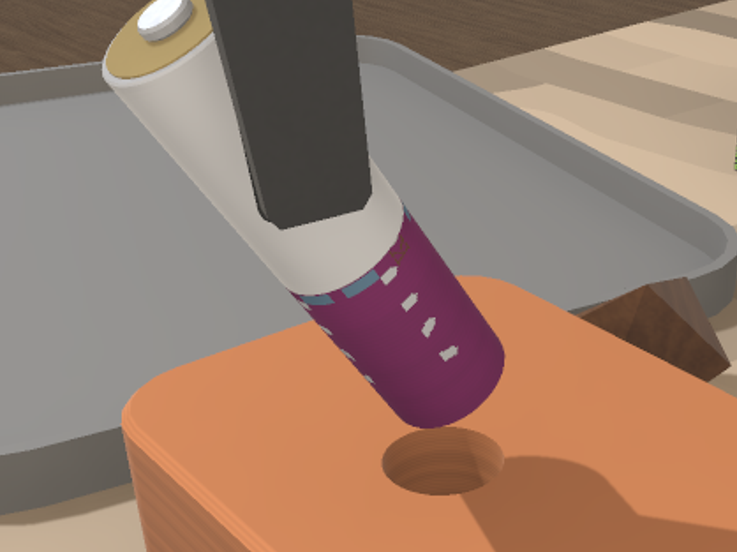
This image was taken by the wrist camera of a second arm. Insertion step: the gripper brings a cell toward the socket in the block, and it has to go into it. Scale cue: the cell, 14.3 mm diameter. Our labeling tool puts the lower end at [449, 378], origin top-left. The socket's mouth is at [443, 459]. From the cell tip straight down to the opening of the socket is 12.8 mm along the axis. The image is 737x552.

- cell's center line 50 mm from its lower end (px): [170, 23]
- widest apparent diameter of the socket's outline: 123 px
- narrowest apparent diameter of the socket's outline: 68 px
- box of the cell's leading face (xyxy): [393, 328, 505, 430]
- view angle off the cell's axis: 48°
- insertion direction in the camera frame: [-0.01, 0.86, 0.51]
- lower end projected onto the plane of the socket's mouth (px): [451, 471]
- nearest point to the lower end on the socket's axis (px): [440, 366]
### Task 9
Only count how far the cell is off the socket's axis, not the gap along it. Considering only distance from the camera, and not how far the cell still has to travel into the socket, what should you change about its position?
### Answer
Move it farther from the camera
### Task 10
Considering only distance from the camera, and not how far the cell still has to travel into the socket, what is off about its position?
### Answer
It is too close to the camera
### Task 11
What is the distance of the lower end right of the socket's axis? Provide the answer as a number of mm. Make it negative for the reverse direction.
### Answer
1.0
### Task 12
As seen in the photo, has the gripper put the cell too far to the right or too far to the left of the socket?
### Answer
It has put it too far to the right.
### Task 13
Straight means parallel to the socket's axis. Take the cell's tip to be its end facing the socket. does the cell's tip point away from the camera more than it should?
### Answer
yes
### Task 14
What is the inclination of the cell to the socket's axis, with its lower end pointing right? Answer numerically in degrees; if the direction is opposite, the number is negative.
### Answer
26
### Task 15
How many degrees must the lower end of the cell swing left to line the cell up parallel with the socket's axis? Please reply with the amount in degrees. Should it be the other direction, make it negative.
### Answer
26
